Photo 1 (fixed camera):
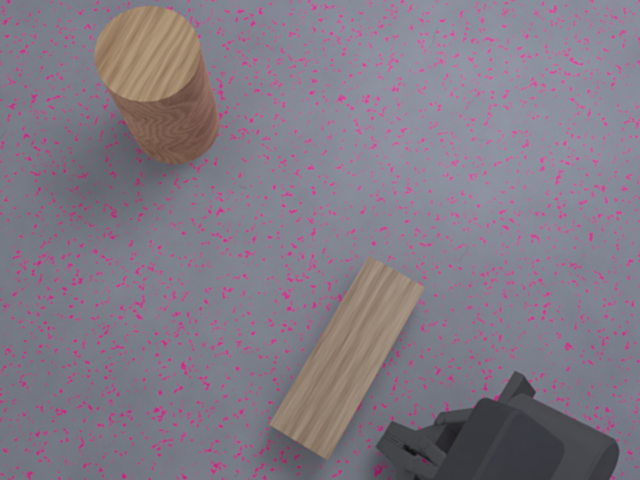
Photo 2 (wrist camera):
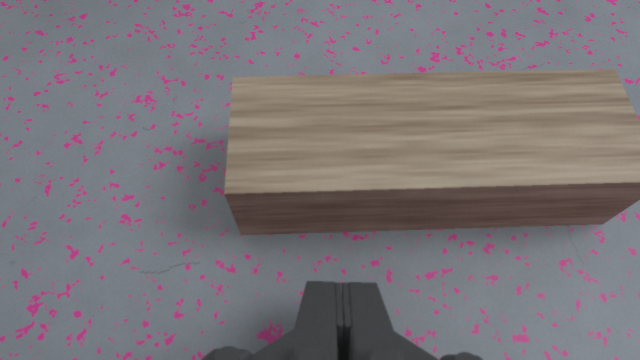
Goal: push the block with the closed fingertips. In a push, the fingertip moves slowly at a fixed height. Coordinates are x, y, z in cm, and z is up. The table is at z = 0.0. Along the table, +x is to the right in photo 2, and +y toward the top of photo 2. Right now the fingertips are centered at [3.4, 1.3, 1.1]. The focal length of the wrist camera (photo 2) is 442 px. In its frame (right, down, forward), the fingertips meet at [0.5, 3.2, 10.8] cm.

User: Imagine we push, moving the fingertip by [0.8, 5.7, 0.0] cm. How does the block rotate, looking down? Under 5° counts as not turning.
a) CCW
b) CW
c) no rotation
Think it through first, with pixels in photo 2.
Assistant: The push goes from [340, 310] to [361, 119].
In photo 2, it goes mostly up.
The center of mass is at [425, 153]. Projected to the push's height, it's at [422, 158].
The push's line passes left of the center of mass.
Pushing up, left of the center of mass, turns it clockwise.
Answer: b

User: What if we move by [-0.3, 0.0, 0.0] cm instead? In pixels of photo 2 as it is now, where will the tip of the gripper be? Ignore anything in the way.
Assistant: [327, 310]

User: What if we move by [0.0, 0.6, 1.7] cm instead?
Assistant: [343, 264]

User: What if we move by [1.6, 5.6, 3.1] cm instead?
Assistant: [407, 48]
